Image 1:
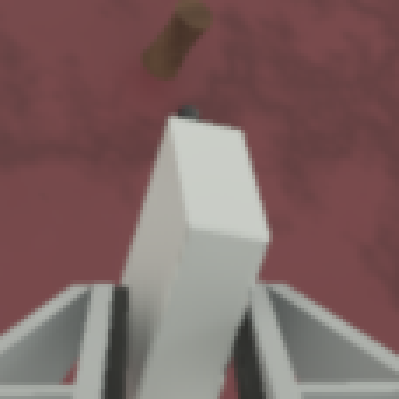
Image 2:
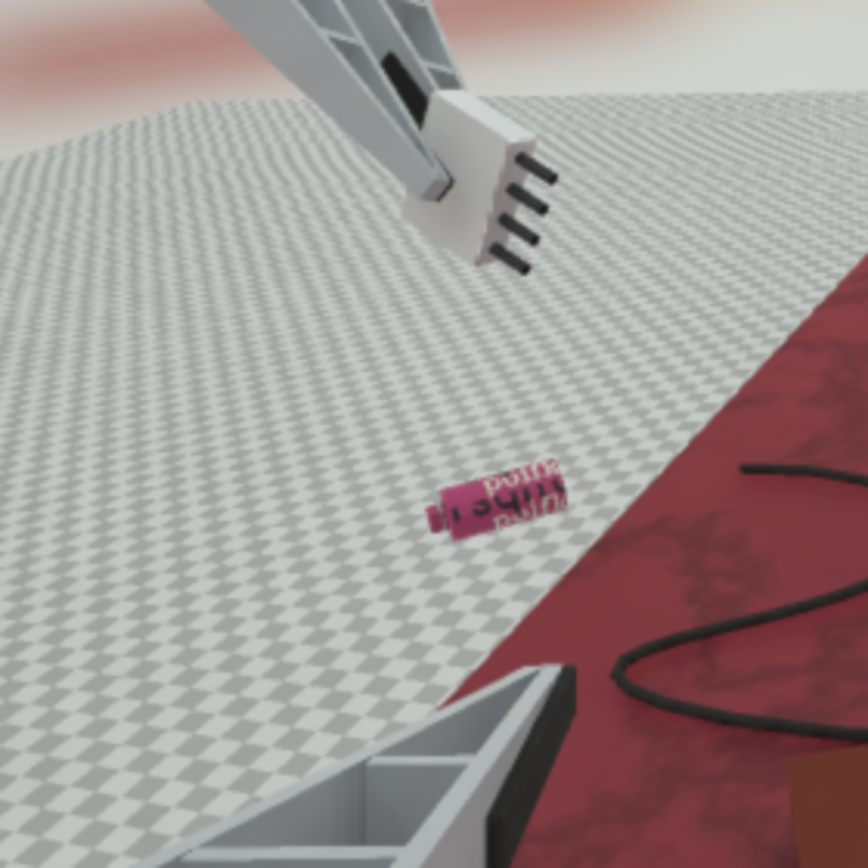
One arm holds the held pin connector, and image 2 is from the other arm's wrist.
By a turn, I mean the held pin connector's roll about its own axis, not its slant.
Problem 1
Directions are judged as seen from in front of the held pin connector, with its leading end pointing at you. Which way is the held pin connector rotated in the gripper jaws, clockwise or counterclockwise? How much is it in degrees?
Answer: 15° counterclockwise
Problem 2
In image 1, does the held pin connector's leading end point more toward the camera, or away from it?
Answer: away
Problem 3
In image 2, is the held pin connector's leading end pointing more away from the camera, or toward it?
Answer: toward
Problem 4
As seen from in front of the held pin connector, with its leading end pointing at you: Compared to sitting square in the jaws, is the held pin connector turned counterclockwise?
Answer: yes
